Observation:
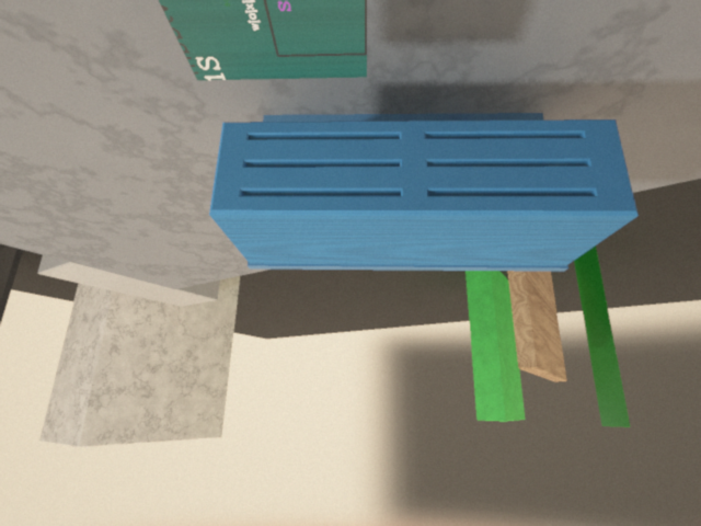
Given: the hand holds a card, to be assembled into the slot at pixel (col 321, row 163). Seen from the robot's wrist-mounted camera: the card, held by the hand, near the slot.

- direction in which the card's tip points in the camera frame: [0.04, 0.37, 0.93]
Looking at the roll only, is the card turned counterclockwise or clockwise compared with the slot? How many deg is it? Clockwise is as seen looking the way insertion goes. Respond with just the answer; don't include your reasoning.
0°
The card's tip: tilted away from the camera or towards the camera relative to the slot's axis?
towards
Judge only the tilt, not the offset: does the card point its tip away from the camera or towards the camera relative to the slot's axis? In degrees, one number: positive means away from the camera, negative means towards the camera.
-3
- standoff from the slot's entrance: 22 mm
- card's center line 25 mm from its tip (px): (263, 2)
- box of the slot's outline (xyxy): [245, 160, 399, 166]
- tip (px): (281, 78)
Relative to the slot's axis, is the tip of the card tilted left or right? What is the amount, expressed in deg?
left, 1°
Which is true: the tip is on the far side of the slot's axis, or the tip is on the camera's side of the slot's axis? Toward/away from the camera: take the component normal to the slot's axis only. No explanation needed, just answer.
far side
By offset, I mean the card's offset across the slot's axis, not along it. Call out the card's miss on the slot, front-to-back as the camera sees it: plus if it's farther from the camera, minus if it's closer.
+19 mm
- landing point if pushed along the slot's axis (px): (293, 122)
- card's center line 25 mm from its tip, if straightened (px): (262, 5)
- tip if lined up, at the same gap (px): (314, 123)
